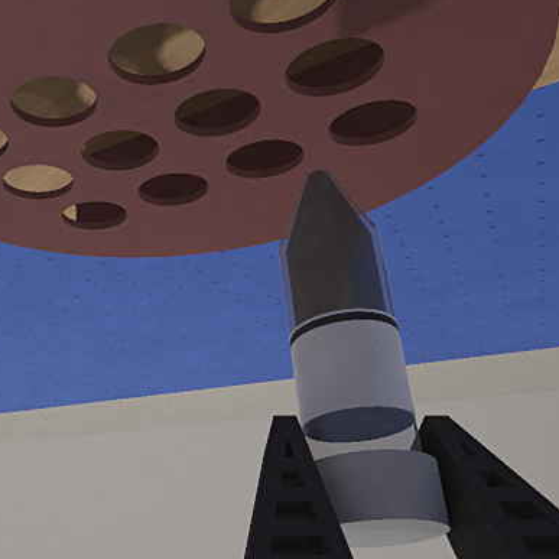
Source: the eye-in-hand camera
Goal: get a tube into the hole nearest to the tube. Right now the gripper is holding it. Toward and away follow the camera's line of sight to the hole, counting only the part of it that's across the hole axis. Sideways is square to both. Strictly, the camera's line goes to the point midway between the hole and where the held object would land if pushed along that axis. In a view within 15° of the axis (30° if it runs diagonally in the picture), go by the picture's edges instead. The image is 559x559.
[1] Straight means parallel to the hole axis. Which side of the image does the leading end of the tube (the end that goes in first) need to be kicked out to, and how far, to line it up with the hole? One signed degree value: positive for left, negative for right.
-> -3°
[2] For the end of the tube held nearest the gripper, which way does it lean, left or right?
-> right
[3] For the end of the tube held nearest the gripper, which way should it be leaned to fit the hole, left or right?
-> left
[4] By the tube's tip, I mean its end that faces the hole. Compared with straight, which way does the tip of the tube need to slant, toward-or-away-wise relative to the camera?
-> Toward the camera
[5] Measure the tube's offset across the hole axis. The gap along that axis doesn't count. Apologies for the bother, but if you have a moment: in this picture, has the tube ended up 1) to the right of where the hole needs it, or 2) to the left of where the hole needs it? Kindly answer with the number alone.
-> 2
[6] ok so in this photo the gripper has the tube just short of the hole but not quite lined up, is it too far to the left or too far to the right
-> too far to the left
